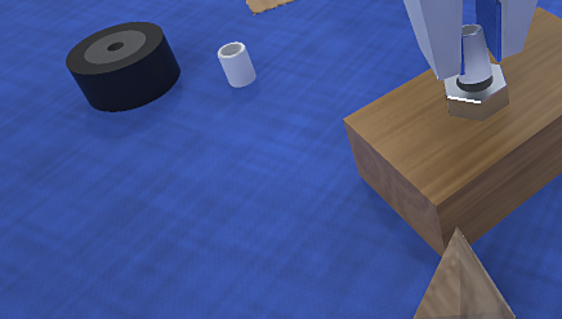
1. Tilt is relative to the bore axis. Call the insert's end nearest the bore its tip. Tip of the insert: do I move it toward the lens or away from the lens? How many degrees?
Away from the lens, 16°

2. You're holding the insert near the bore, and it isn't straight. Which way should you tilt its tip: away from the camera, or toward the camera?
away

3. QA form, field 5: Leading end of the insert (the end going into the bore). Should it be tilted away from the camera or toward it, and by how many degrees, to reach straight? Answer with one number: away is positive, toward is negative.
16°

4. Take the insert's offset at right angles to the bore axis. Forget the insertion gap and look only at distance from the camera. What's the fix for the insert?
Move it away from the camera.

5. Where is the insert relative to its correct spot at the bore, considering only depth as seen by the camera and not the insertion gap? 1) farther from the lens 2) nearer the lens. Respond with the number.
2

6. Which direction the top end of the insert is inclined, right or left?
It is inclined to the left.
